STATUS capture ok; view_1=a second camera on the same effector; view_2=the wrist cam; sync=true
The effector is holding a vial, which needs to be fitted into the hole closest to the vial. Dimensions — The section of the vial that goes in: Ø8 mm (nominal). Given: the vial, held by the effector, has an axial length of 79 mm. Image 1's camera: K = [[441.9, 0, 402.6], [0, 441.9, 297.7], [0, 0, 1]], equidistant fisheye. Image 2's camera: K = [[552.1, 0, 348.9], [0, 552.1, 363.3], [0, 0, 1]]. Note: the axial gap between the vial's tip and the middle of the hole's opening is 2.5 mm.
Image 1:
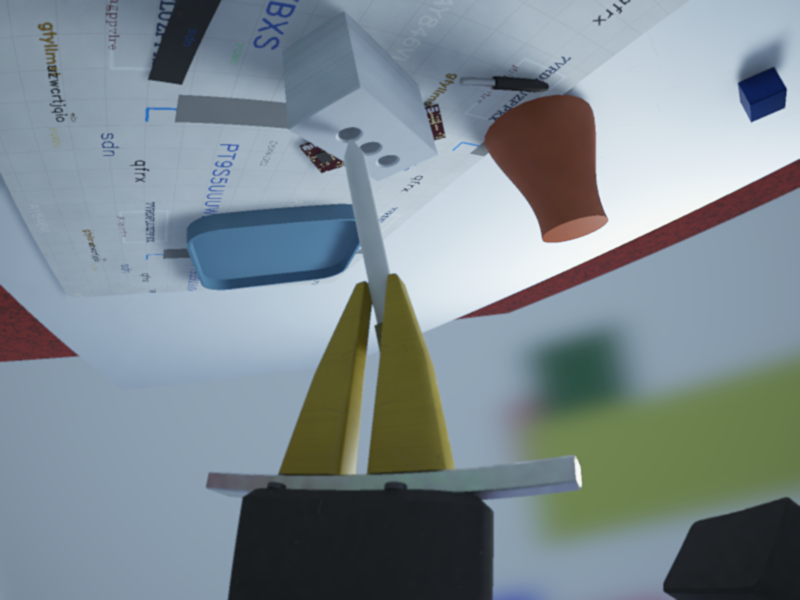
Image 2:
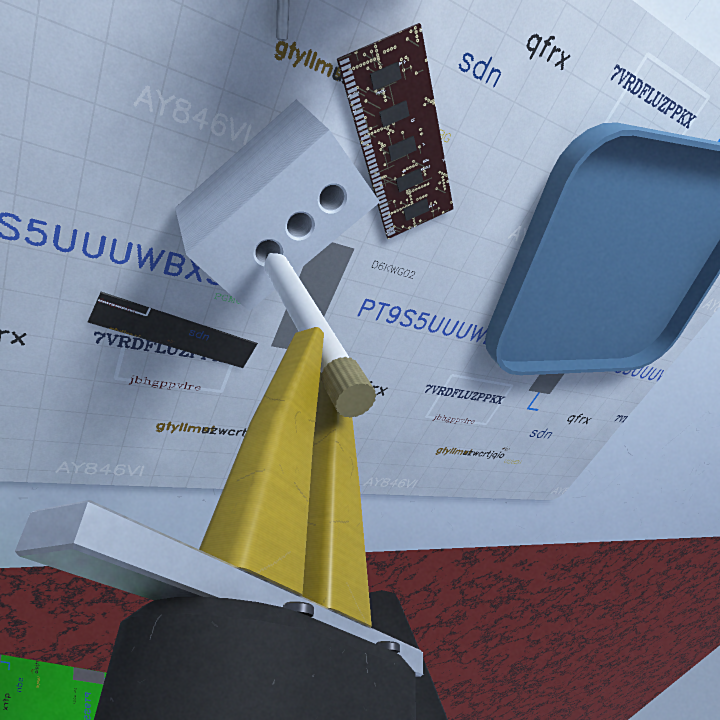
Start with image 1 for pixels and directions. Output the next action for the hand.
It's lined up and straight, so push it straight in.
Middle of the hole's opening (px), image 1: (349, 135)
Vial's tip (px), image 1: (351, 140)
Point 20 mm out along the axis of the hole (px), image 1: (358, 180)
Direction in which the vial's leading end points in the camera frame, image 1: [-0.21, -0.96, 0.18]
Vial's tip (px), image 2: (270, 255)
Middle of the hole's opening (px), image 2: (268, 253)
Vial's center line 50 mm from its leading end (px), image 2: (316, 333)
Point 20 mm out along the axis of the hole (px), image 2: (282, 281)
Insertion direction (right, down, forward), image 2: [-0.32, -0.59, 0.74]
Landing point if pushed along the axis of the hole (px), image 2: (269, 252)
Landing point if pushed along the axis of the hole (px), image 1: (350, 135)
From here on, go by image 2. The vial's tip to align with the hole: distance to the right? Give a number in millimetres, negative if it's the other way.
-0.3
